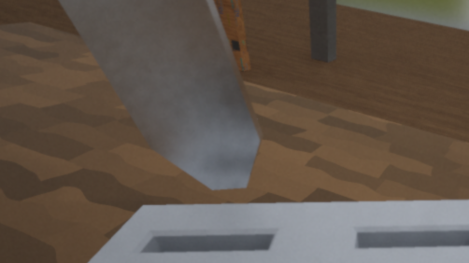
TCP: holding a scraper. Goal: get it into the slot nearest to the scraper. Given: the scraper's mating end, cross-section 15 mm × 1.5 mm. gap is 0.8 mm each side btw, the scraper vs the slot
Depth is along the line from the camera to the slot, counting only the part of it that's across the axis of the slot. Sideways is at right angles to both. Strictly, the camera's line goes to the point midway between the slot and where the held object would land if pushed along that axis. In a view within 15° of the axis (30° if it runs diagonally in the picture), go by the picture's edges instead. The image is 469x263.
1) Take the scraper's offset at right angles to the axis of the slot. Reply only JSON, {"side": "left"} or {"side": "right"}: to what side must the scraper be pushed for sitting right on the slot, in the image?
{"side": "left"}
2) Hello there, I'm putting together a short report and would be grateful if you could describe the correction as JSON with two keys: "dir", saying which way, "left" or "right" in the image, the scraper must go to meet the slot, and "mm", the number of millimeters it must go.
{"dir": "left", "mm": 5.2}
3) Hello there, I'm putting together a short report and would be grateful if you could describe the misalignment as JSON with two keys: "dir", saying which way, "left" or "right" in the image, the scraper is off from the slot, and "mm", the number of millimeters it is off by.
{"dir": "right", "mm": 5.2}
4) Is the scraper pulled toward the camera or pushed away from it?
pushed
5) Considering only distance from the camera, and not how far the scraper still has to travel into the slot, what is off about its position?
It is too far from the camera
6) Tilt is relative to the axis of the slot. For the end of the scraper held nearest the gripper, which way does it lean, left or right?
left
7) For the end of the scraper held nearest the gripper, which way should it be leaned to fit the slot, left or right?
right
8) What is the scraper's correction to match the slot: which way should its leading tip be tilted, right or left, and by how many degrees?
Left, 4 degrees
